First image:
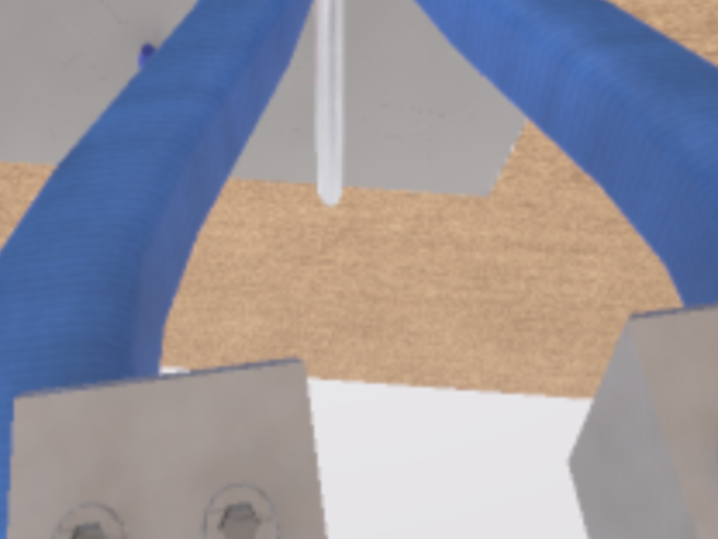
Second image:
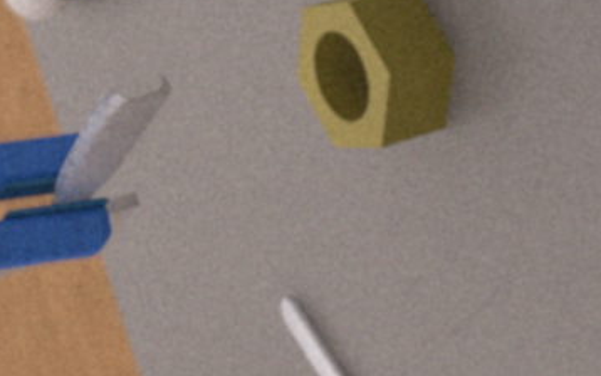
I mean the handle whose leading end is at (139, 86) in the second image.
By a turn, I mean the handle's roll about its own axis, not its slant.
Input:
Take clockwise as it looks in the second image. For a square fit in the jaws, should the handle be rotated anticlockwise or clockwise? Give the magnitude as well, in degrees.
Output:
Clockwise, 10 degrees
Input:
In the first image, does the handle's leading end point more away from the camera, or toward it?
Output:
Away
